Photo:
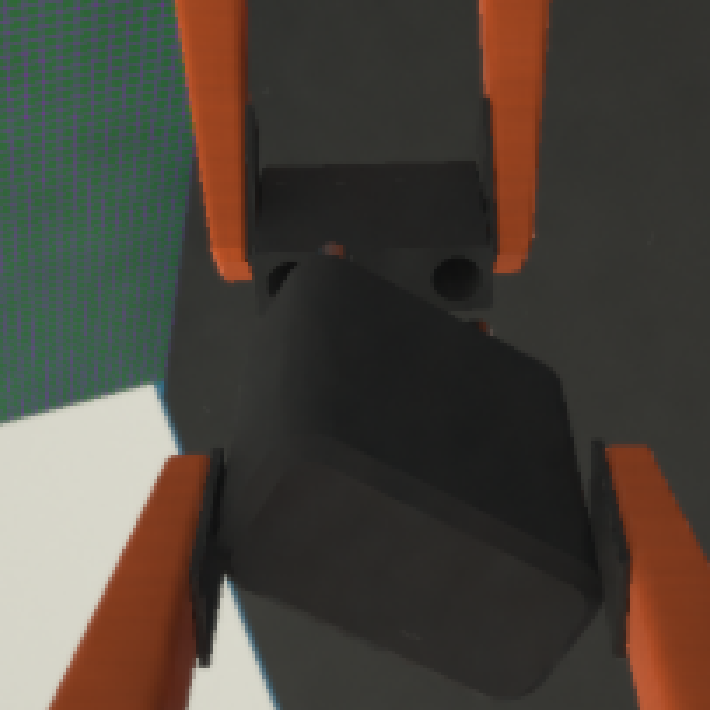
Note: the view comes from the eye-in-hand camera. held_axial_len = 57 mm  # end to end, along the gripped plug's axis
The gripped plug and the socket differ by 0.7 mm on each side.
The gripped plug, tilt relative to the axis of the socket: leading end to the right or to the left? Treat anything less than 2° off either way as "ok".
ok
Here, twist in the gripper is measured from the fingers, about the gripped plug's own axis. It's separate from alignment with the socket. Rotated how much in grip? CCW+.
-31.5°
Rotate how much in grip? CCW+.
+31.5°
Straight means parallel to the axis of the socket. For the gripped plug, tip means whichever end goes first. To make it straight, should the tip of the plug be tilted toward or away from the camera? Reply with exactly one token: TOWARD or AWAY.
TOWARD
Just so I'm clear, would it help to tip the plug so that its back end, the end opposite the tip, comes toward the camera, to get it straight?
No
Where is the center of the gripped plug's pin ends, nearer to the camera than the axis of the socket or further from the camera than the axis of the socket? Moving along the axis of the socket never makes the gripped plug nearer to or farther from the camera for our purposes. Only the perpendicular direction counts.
Further
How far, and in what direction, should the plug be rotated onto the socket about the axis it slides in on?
31.4 degrees counterclockwise
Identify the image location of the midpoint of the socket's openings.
(374, 281)
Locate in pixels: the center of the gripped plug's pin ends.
(404, 297)
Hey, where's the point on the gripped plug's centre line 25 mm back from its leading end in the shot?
(407, 402)
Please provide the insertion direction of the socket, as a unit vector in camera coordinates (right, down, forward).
[-0.05, -0.52, 0.85]
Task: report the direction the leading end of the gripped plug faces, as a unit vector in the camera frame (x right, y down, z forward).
[-0.02, -0.47, 0.88]
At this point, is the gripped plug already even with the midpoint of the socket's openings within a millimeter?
Yes
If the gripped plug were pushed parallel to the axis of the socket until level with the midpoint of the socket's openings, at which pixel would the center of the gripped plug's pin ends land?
(404, 294)
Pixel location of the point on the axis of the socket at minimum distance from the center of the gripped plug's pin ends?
(374, 284)
